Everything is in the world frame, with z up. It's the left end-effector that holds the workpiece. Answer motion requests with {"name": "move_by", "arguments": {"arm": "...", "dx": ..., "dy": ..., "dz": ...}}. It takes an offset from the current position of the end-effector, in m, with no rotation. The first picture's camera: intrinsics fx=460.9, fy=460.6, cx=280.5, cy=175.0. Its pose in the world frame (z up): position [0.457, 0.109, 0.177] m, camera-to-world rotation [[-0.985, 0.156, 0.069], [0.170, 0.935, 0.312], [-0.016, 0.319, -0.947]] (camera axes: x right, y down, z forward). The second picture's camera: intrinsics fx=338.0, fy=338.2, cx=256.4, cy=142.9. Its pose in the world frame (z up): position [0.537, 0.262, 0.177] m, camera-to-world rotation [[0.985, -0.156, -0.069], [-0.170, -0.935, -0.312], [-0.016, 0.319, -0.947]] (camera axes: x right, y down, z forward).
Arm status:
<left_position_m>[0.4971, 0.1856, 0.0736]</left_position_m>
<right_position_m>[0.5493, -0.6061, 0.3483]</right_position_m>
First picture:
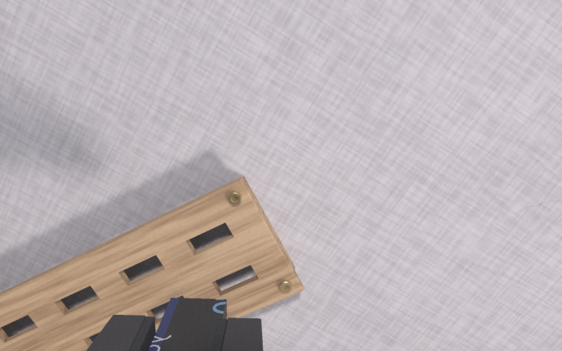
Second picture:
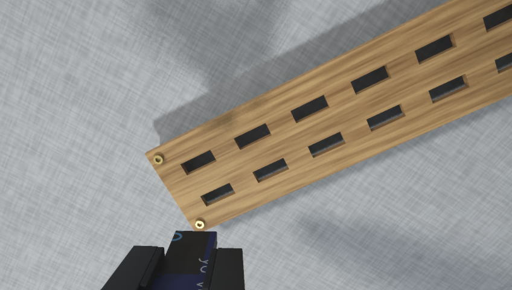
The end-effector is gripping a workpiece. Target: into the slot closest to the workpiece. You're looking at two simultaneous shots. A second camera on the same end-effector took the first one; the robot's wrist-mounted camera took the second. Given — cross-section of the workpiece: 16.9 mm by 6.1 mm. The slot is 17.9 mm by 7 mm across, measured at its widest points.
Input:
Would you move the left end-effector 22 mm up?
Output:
{"name": "move_by", "arguments": {"arm": "left", "dx": 0.0000, "dy": 0.0000, "dz": 0.0220}}
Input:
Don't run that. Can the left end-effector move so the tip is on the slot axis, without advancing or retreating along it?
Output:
{"name": "move_by", "arguments": {"arm": "left", "dx": 0.0031, "dy": -0.0026, "dz": 0.0000}}
